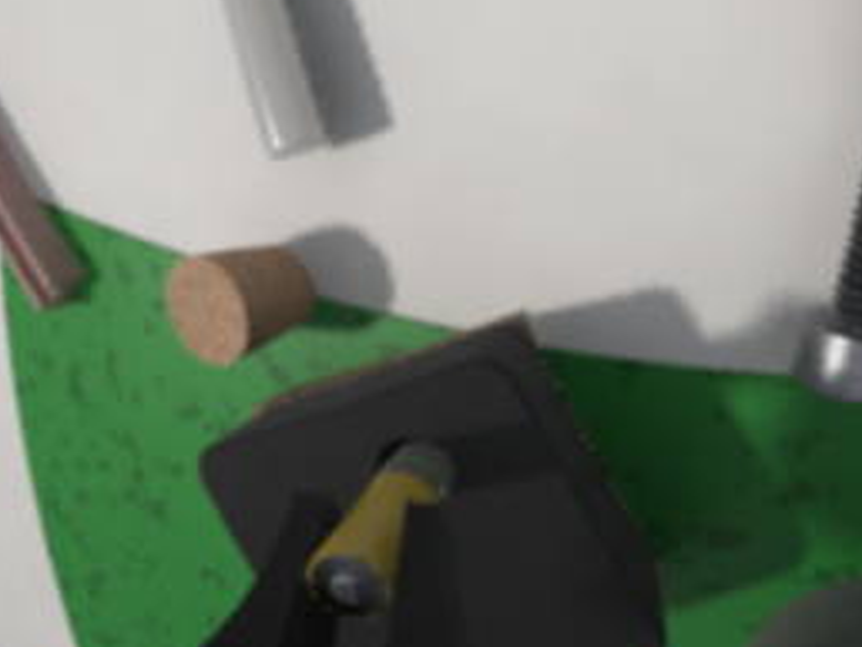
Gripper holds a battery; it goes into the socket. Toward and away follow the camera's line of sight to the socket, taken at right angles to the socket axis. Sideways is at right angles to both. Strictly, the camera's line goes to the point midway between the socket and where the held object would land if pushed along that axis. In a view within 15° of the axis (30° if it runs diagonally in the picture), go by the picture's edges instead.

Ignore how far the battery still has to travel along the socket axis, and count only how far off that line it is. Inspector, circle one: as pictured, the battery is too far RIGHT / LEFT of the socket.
Right

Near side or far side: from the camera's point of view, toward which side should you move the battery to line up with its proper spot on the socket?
Far side

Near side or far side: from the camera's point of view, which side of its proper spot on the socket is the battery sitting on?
Near side

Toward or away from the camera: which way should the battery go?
Away from the camera
